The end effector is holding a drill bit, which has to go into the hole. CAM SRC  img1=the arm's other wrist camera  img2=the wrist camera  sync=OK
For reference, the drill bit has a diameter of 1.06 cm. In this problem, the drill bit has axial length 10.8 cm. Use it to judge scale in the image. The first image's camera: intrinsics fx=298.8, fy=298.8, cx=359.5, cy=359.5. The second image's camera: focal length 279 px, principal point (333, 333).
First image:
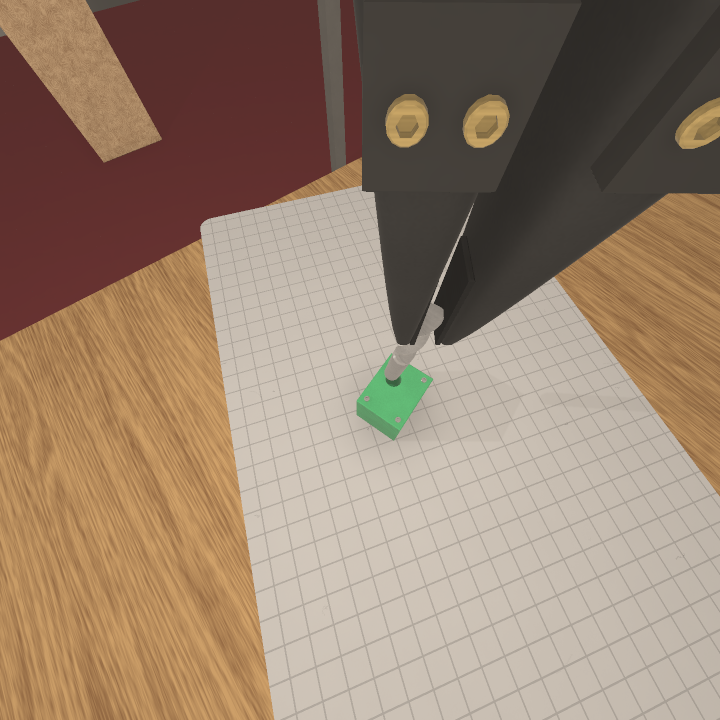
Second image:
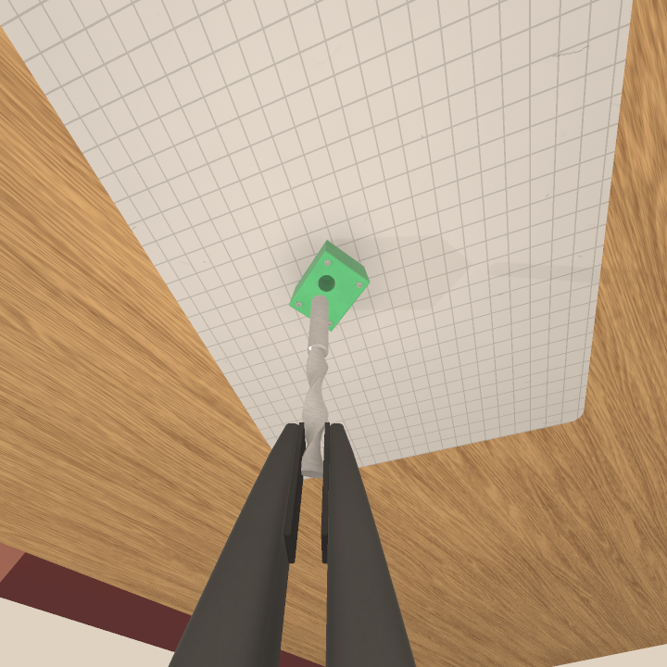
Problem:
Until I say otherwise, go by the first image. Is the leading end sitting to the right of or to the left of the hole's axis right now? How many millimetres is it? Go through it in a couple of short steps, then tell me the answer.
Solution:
Leading end at (391, 373), hole at (393, 379)
Gap along the axis ≈ 23.1 mm
Pushed straight in, it lands at (388, 384)
Its miss has a component of 3.1 px to the left
Scale that way ≈ 1.34 px/mm
Offset = 3.1 / 1.34 = 2.3 mm
Final answer: 2.3 mm left

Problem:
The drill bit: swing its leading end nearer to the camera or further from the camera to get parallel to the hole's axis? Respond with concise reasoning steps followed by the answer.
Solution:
Leading end at (391, 373)
50 mm back along its center line: (403, 354)
If it were straight, that would be at (401, 337)
The difference has a component of 14.8 px nearer to the camera
At about 1.69 px/mm, that's 14.8 / 1.69 = 8.8 mm
Its back end leans asin(8.8 / 50) = 10° that way, so its leading end points further from the camera
Final answer: nearer

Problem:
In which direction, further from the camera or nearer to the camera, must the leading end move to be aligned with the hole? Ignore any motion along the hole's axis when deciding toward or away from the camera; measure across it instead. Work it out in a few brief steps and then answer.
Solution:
The first image: leading end at (391, 373), hole at (393, 379)
The second image: leading end at (320, 301), hole at (326, 283)
Let g be the gap along the axis, d the offset away from the first image's camera, and s the offset to the right in the first image
s ≈ -2.3 mm
In the first image it looks 3.7 mm out along the axis: 0.37 g + 0.93 d + 0.01 s = 3.7
In the second image it looks 11.4 mm out along the axis: 0.31 g - 0.93 d + 0.21 s = 11.4
Solving: g = 23.0 mm, d = -5.1 mm
Final answer: further

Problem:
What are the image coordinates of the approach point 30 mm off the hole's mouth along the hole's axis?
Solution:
(398, 363)

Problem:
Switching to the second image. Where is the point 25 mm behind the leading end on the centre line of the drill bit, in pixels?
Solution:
(319, 325)

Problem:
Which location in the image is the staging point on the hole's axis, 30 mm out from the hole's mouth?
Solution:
(325, 299)

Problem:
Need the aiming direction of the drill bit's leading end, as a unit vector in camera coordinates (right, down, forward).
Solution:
[-0.02, -0.63, 0.78]

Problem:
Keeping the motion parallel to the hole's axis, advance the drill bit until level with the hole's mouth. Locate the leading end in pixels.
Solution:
(321, 289)
